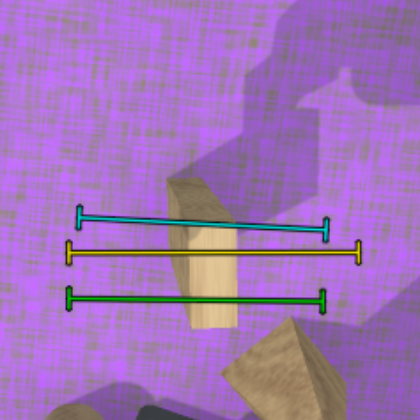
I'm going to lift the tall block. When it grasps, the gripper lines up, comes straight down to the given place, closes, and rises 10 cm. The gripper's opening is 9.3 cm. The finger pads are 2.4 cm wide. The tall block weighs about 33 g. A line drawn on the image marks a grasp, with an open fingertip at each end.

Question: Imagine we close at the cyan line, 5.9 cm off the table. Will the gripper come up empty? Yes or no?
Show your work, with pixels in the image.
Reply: Open fingertips: (79, 217) and (326, 230)
Way in: clear.
The fingers overlap it by 4.1 cm from their tips.
Width at the pads: 1.6 cm
Once gripped, the pads press on it head-on.
Weight: about 33 g
Center of mass: (196, 241), 1.0 cm horizontally from the middle of where it's gripped
The pads can hold that.
Answer: No
